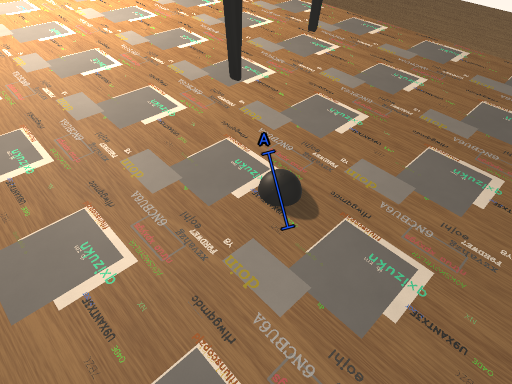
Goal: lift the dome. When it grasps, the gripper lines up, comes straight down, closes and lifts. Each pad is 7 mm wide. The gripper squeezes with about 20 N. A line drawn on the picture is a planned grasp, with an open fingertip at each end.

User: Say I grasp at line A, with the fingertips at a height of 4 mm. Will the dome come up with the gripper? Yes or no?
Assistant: Yes
